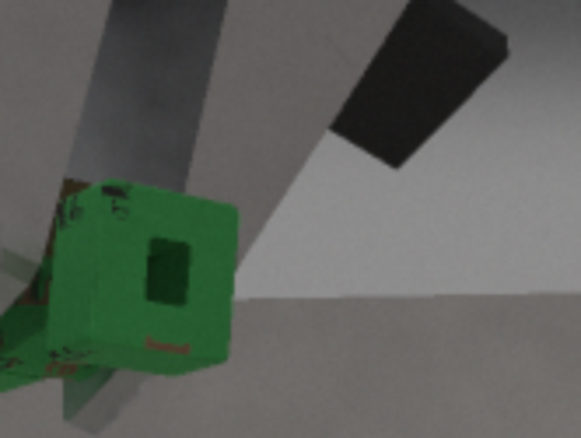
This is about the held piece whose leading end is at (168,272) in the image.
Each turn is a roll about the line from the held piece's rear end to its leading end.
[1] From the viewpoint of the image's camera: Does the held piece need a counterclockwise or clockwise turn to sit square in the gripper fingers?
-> Clockwise
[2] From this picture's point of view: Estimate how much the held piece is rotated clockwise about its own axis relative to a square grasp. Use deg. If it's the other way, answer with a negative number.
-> -18
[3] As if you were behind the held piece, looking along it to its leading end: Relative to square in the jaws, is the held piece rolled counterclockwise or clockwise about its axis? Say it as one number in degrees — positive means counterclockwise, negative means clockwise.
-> -18
